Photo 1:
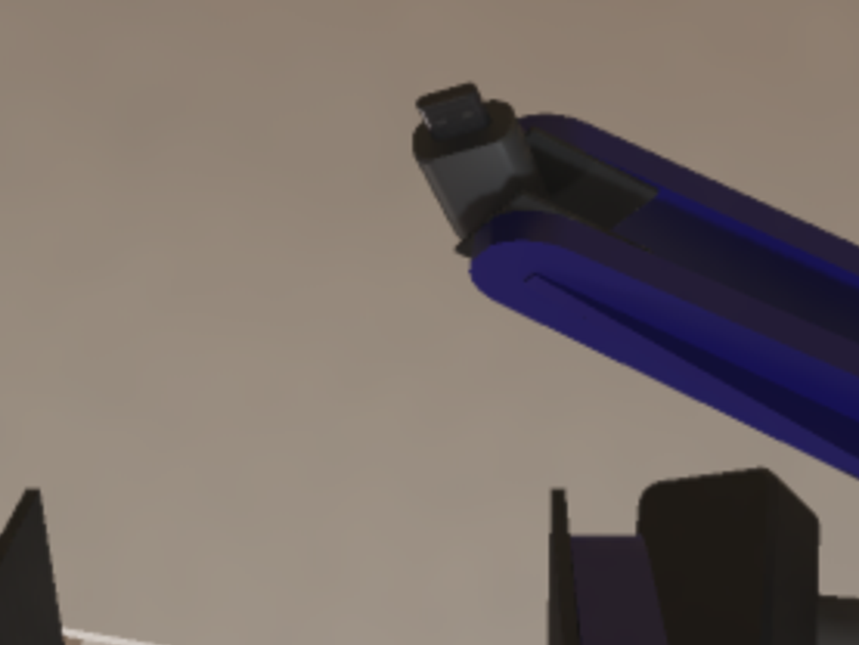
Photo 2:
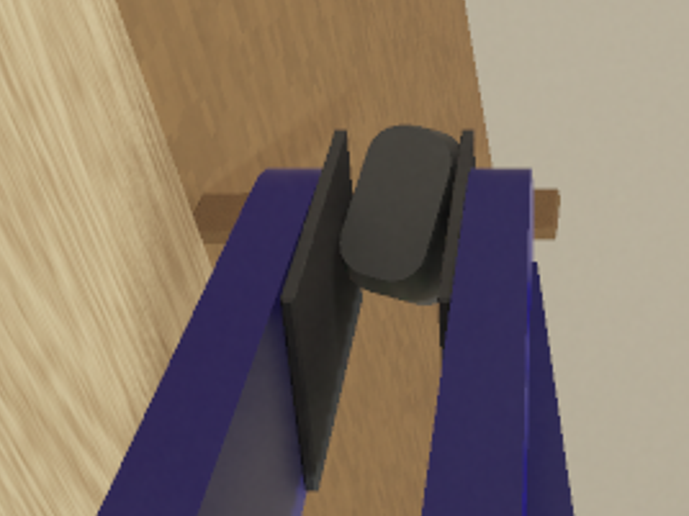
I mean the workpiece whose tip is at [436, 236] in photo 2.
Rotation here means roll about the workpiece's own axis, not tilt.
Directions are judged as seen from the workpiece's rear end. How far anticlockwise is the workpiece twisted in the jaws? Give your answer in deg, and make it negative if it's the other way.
-15
